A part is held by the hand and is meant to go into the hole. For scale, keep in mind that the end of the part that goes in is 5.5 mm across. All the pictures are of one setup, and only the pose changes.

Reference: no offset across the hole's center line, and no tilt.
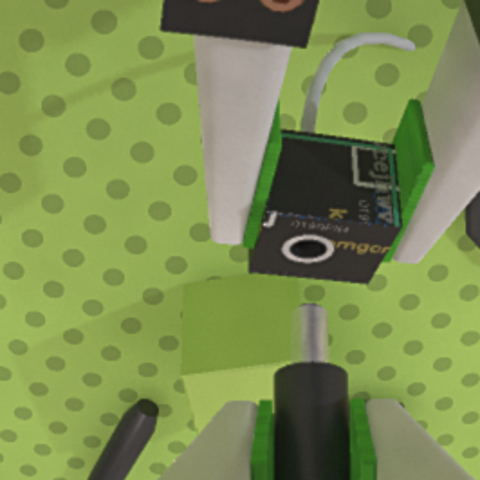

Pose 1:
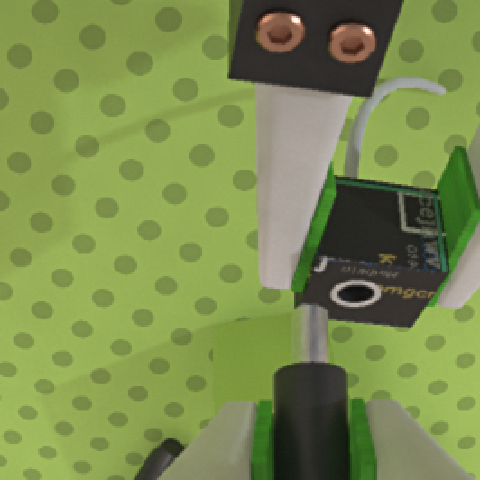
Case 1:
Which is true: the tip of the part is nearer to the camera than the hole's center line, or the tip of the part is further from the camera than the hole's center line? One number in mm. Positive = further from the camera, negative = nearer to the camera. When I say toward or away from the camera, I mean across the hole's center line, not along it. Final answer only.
-5
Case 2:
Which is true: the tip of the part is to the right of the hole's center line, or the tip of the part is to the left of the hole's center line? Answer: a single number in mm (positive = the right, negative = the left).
-7
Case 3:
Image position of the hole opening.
(355, 293)
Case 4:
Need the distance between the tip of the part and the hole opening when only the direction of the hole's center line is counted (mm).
5

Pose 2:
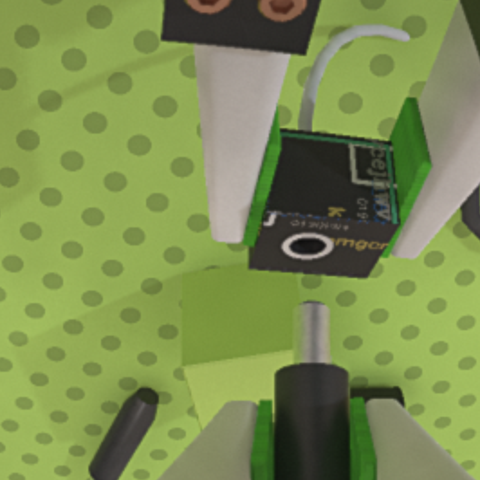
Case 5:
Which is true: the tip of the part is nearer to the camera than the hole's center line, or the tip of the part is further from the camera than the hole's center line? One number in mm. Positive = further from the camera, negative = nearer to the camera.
-3
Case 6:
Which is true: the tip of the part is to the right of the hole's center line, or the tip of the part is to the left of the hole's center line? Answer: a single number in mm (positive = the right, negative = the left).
0
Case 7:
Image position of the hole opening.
(307, 246)
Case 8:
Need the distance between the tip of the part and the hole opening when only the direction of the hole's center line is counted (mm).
12

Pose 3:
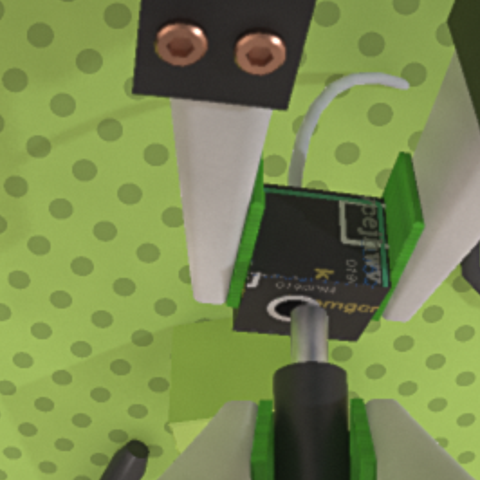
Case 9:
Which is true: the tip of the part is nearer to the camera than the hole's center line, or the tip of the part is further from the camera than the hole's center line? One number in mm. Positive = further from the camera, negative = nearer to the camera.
0
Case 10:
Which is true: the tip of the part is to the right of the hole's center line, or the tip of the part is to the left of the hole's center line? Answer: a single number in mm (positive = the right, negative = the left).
+2
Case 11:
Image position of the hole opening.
(293, 308)
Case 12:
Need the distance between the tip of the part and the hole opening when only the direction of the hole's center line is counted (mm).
0

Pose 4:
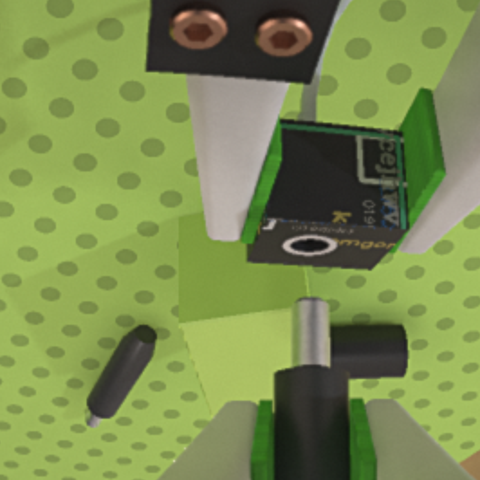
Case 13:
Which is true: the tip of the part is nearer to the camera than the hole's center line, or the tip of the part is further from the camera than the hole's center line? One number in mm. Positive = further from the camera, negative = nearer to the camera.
0
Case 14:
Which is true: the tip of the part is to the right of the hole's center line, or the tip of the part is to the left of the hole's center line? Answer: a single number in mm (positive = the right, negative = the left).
0
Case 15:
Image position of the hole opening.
(309, 245)
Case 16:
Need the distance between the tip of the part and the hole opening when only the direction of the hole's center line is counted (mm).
9

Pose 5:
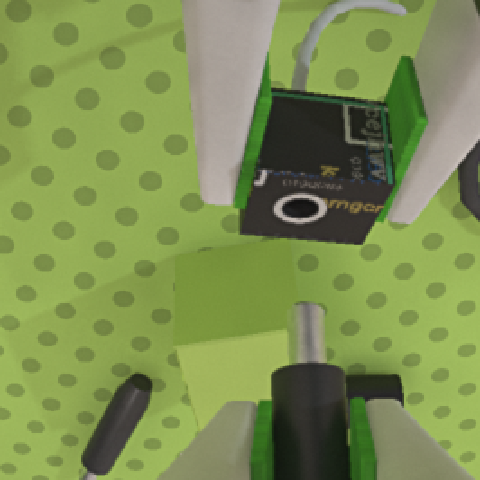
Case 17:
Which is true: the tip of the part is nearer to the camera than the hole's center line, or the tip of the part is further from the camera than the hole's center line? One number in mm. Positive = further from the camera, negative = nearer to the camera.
+4
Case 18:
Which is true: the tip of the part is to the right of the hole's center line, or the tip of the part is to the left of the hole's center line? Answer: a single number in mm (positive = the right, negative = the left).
0
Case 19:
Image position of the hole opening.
(300, 208)
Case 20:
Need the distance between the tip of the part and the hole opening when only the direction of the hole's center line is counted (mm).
15

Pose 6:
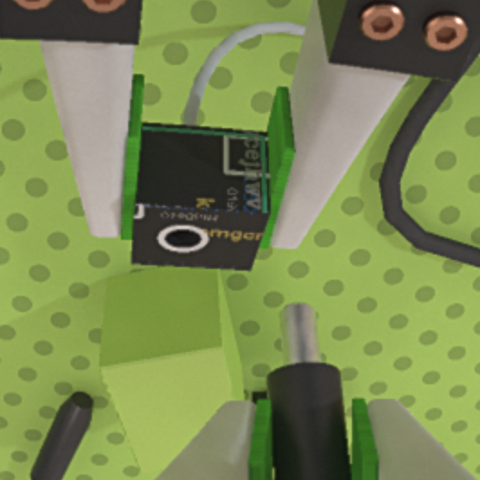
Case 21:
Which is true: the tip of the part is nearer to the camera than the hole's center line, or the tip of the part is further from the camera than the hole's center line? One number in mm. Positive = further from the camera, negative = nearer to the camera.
-3
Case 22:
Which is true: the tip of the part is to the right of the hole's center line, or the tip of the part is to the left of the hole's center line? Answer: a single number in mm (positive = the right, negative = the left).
+17
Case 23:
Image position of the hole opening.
(183, 238)
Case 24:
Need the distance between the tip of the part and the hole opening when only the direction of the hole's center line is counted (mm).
14

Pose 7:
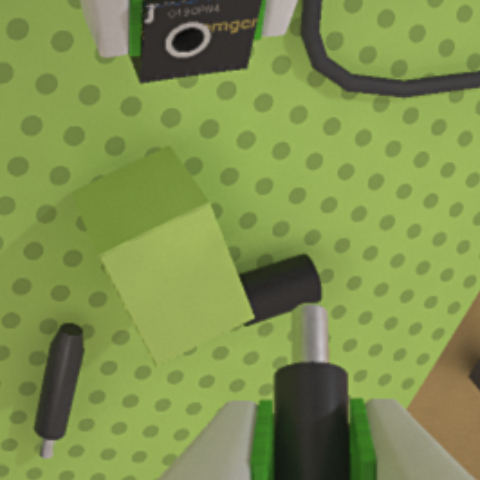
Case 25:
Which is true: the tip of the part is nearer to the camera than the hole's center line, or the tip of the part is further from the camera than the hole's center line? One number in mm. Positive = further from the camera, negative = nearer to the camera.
+9
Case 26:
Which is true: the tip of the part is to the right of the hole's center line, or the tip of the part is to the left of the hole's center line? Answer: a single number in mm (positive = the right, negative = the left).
0
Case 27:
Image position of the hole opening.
(188, 40)
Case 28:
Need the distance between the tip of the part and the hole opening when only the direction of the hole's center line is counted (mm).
52
